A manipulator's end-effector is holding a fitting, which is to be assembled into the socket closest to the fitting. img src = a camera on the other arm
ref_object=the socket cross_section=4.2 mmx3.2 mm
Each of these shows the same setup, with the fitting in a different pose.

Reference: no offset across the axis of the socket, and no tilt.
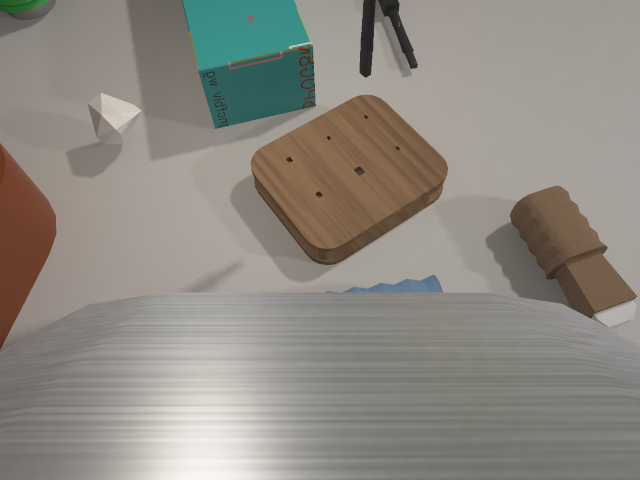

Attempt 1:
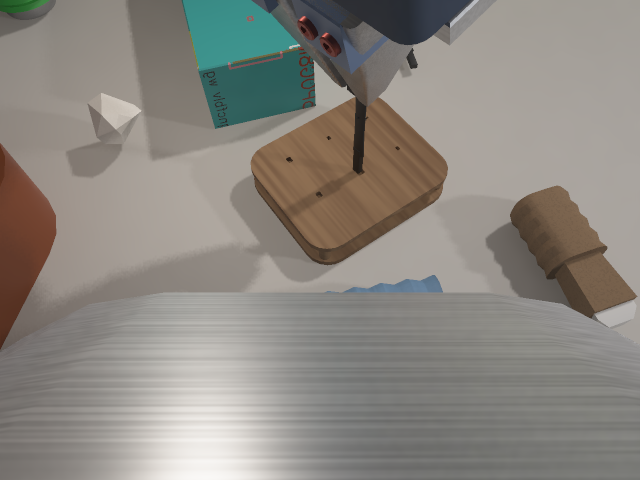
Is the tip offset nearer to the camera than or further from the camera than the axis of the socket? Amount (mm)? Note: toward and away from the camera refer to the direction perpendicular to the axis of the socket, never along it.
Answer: 1 mm nearer
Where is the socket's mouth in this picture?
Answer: (359, 170)
